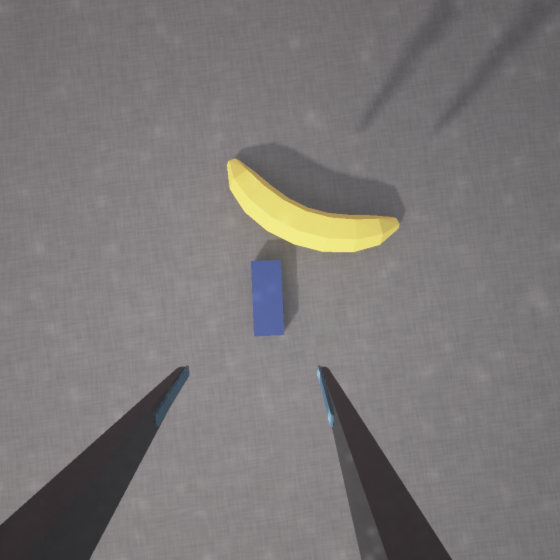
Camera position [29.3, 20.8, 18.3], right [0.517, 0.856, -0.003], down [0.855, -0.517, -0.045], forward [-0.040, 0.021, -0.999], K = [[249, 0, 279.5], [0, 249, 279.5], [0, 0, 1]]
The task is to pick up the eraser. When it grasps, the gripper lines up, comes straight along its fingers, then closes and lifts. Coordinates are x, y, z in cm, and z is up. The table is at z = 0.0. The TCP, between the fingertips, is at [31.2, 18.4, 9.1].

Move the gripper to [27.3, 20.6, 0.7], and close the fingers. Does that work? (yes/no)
yes
